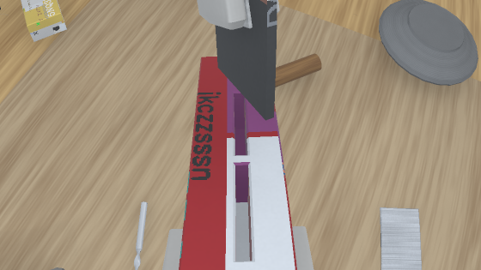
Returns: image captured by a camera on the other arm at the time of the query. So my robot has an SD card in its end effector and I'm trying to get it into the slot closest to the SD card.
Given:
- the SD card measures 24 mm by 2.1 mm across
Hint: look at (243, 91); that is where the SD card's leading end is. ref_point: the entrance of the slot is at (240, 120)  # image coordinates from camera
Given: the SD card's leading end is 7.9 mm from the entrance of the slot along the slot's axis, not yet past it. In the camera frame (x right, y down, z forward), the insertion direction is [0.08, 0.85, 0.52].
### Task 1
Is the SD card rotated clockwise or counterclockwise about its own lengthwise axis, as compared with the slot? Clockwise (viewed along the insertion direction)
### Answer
counterclockwise

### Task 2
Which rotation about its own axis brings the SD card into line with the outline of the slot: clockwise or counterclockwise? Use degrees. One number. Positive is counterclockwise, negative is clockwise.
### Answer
-26.1

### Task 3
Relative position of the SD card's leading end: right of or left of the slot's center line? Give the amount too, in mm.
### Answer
right, 1 mm

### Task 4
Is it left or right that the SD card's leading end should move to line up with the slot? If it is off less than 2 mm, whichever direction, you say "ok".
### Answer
ok

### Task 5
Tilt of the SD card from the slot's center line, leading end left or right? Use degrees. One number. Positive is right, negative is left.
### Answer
0.0

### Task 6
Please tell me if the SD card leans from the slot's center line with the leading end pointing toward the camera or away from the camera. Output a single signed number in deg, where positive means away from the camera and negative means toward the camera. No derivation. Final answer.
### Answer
+2.3

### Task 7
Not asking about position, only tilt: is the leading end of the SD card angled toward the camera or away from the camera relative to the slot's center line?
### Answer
away

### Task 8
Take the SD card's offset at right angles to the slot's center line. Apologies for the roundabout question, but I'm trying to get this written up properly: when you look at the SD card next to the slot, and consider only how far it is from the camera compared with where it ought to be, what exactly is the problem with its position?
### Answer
It's too far from the camera

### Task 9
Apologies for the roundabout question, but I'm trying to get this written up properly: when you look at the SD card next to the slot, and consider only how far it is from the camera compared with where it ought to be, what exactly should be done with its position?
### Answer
Move it closer to the camera
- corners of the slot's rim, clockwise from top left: (233, 92), (244, 91), (247, 154), (234, 154)
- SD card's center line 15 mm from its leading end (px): (242, 34)
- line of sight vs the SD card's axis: 53.8°
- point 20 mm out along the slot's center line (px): (238, 47)
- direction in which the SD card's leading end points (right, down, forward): [0.08, 0.83, 0.55]
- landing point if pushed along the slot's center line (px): (244, 117)
